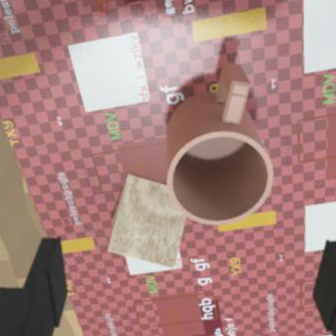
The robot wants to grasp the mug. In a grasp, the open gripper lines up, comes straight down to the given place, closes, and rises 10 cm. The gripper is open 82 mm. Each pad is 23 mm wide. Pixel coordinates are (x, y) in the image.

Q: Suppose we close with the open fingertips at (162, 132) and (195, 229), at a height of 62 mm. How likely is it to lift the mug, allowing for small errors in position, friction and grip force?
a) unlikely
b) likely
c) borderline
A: c
